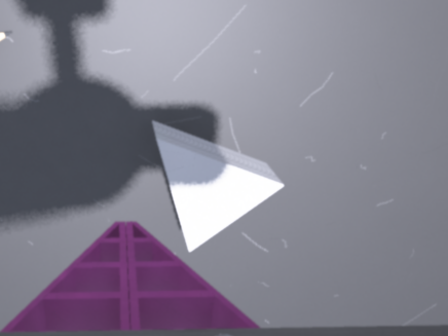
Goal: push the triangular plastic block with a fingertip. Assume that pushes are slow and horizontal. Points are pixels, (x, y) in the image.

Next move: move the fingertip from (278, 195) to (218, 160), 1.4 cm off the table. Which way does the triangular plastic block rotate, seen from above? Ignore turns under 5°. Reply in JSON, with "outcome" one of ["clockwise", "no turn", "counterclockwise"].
{"outcome": "counterclockwise"}
